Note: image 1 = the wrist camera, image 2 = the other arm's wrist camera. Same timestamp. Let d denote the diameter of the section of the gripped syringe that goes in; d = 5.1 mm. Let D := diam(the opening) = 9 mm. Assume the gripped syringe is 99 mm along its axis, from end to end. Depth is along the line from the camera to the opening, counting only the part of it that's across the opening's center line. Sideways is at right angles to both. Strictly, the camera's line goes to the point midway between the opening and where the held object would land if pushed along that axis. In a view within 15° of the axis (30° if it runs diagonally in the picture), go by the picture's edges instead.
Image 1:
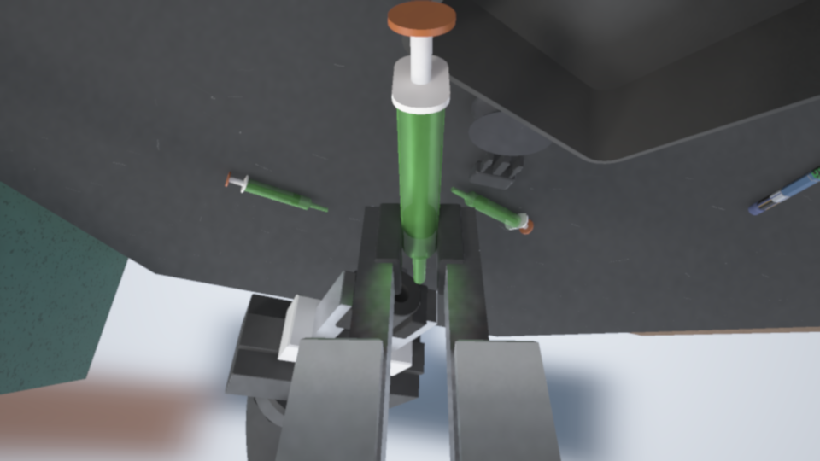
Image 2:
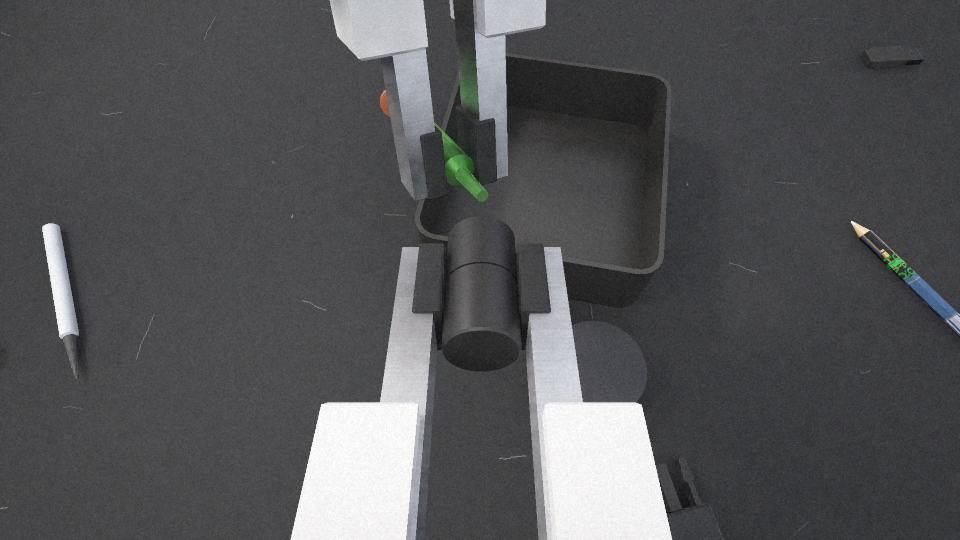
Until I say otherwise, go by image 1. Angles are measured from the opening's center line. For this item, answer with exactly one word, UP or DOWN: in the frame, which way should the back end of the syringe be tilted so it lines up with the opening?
DOWN
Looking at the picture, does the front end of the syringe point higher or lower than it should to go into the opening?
lower
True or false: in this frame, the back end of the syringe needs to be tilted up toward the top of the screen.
False
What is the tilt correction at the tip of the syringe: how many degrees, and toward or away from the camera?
9° toward the camera
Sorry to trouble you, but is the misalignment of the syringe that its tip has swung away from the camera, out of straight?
Yes
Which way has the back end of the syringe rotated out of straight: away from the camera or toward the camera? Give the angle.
Toward the camera, 9°
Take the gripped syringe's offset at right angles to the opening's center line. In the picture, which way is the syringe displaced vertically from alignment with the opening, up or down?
Down
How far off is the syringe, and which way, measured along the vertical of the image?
1.3 mm toward the bottom
